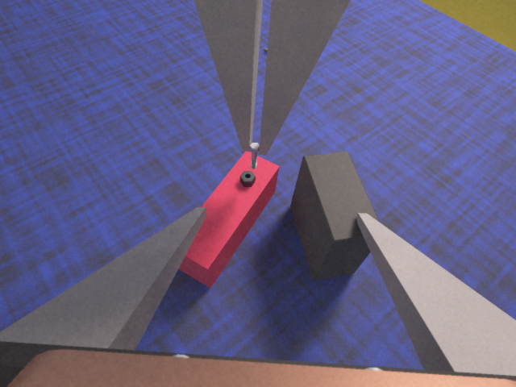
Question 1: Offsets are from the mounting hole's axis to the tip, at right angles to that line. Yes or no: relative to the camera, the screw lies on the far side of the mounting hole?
No

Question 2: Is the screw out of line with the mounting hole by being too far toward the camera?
Yes

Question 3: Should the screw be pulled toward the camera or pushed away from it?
pushed

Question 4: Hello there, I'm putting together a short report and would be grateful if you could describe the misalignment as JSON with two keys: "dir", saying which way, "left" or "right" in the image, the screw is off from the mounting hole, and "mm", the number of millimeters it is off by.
{"dir": "right", "mm": 3}
